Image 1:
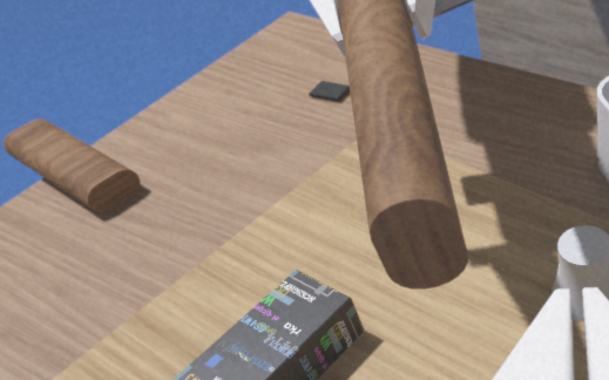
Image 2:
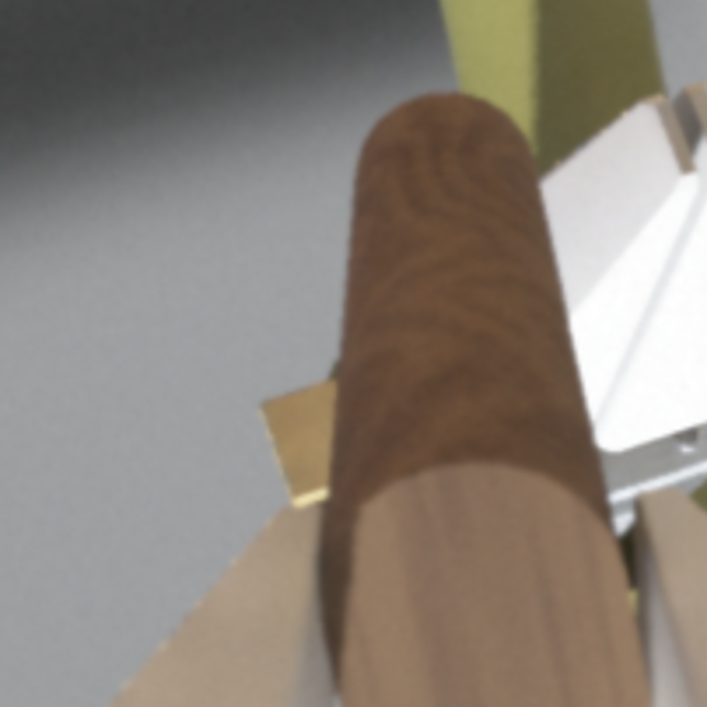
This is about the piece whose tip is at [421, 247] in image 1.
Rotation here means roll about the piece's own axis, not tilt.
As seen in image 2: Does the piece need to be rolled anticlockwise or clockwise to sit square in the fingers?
clockwise
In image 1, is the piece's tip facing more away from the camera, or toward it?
toward
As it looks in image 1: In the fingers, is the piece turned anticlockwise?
no
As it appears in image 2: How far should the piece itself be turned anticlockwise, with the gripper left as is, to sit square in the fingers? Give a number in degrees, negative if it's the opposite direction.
-8.8
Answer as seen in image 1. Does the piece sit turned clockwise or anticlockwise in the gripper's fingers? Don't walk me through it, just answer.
clockwise
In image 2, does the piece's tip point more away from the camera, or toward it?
away
